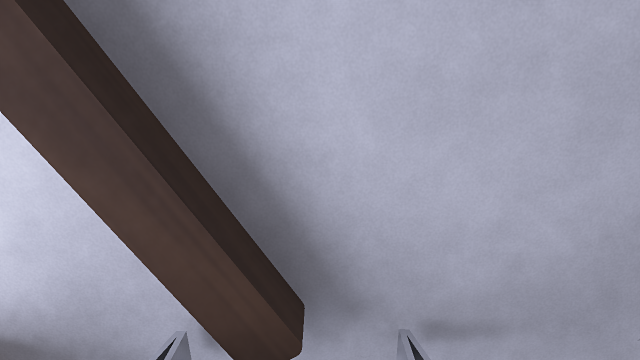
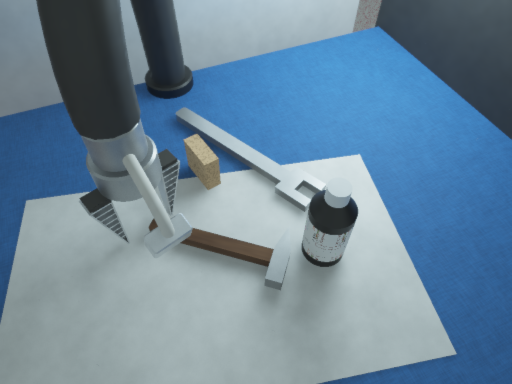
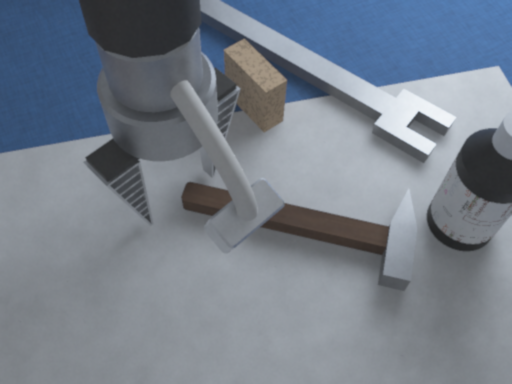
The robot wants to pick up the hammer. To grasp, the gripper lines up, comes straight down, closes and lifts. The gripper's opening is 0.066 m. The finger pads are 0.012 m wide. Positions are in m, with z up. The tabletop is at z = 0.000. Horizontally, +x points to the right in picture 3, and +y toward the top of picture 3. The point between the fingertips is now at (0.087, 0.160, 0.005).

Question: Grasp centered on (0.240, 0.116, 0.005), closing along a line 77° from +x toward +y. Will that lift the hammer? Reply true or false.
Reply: true
